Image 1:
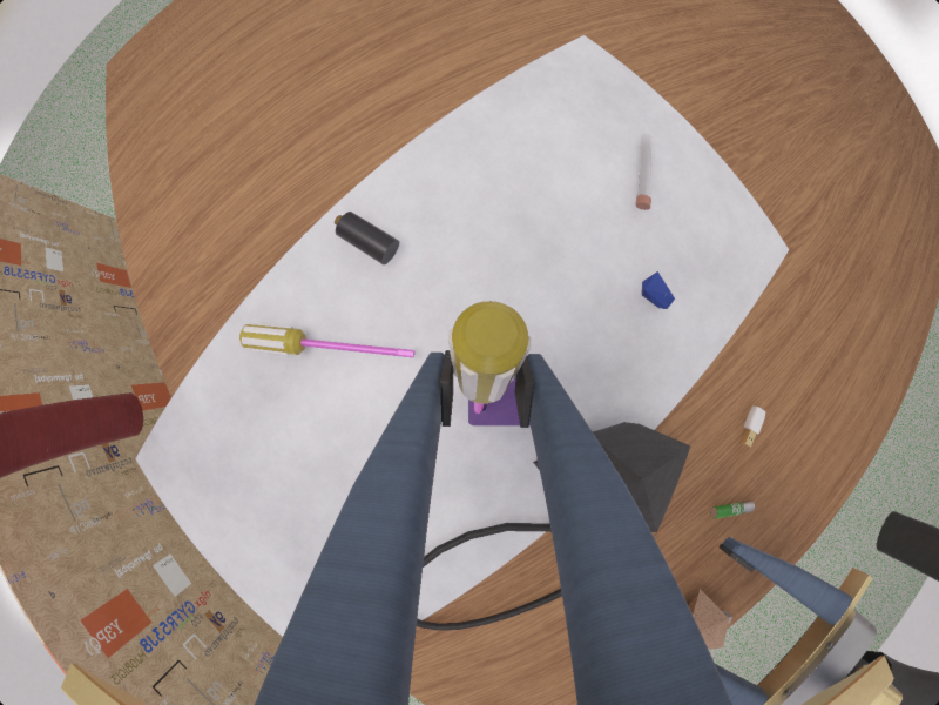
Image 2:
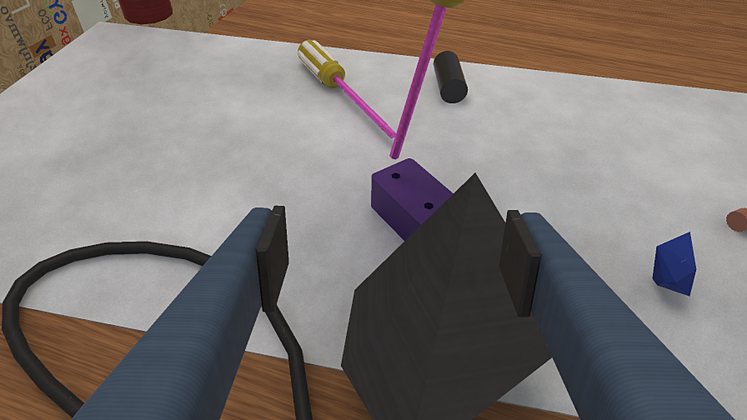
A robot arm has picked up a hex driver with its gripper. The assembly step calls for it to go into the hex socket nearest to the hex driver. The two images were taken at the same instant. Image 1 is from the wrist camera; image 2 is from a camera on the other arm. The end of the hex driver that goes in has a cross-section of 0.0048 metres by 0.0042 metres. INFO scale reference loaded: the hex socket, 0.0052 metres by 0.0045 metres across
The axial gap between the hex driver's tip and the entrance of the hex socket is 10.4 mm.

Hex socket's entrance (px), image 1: (482, 407)
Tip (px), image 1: (478, 409)
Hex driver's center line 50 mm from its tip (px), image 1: (480, 393)
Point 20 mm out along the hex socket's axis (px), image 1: (483, 412)
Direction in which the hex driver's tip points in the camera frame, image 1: [0.00, 0.29, 0.96]
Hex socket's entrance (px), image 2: (395, 175)
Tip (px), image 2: (393, 157)
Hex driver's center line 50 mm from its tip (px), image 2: (423, 62)
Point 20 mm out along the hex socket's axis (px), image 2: (397, 144)
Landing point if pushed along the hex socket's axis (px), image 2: (392, 173)
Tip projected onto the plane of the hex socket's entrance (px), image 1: (477, 406)
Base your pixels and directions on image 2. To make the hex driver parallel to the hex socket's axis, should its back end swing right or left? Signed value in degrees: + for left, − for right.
12.5
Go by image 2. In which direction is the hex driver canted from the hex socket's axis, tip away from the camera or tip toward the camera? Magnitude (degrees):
Toward, 10.2°
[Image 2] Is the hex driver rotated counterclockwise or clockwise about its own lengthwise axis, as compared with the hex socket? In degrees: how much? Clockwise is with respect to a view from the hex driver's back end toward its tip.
Can't tell exactly from this view: probably between 8.0° counterclockwise and 41.0° counterclockwise. A closer look or another angle would help.
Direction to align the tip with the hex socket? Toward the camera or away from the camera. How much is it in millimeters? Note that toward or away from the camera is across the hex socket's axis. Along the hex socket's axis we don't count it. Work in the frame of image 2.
Toward, 2 mm
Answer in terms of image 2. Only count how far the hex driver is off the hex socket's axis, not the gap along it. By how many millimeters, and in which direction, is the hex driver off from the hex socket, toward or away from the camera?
2 mm away from the camera
